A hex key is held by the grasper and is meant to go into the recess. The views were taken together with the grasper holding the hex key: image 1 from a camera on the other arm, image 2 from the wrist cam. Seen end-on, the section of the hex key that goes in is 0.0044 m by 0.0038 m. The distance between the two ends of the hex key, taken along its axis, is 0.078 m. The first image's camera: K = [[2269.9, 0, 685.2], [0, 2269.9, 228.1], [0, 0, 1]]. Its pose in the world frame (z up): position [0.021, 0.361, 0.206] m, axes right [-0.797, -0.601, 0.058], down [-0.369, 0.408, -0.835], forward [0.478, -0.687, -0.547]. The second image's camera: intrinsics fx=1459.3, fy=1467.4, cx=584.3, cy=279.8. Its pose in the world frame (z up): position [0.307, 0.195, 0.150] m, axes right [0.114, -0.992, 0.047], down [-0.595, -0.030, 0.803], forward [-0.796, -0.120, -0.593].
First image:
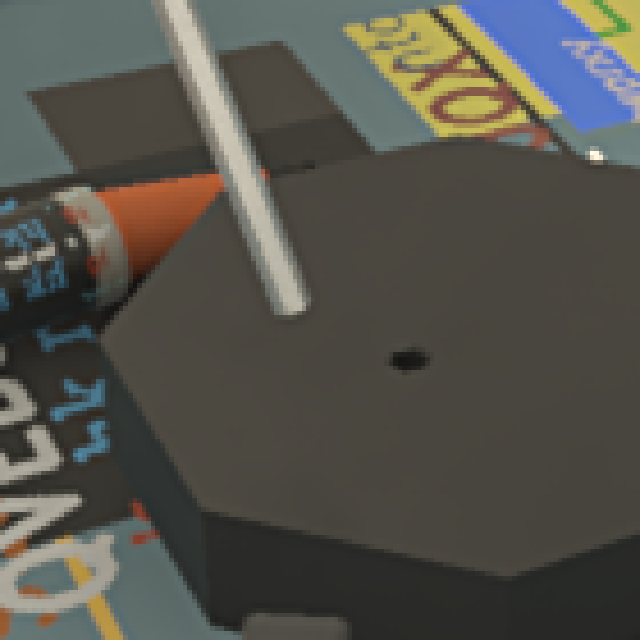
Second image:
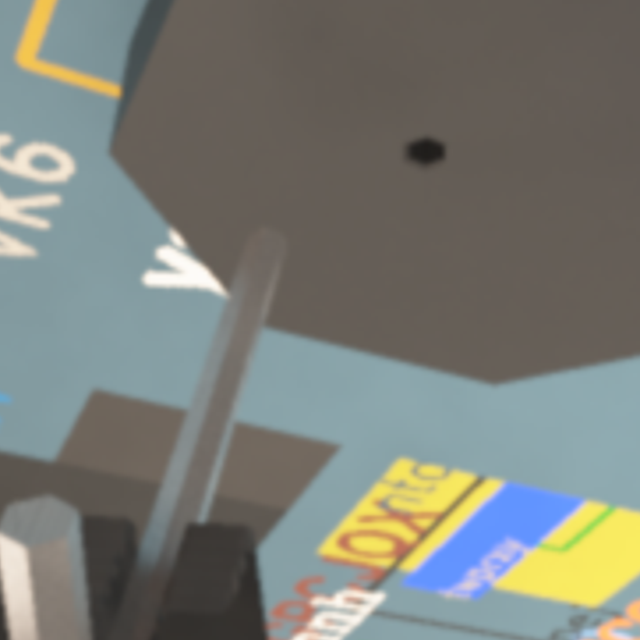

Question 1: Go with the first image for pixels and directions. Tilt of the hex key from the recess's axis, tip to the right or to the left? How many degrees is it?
18° right

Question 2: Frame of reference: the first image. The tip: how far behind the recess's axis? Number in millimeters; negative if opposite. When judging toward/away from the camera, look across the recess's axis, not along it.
-10.5

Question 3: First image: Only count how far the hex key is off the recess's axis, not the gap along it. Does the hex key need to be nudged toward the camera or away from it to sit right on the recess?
Away from it

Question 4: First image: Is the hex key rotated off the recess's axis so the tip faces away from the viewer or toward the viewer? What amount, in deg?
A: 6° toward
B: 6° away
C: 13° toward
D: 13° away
C

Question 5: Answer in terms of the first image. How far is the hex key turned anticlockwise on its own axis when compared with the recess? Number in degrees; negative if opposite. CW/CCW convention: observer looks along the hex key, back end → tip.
0

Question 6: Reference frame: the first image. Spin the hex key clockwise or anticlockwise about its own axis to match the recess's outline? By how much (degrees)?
0°
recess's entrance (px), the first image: (408, 357)
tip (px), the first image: (294, 308)
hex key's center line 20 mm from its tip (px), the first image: (233, 154)
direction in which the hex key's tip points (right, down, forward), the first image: [0.28, 0.88, 0.37]
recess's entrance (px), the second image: (426, 154)
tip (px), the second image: (267, 242)
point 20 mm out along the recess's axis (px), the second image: (423, 293)
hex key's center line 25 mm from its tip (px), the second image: (224, 377)
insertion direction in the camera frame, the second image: [-0.05, -0.80, 0.59]
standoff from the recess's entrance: 15.4 mm
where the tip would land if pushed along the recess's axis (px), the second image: (278, 135)
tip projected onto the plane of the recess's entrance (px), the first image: (298, 413)

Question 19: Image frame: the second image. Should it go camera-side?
No.
